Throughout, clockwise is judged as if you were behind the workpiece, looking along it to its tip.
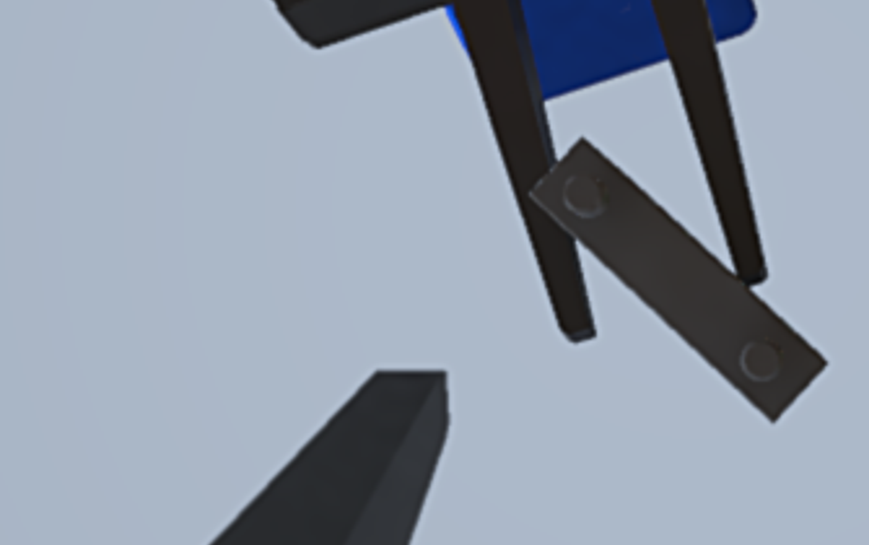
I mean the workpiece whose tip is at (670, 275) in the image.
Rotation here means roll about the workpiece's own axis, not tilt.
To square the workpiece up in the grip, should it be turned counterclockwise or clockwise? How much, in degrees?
Counterclockwise, 29°
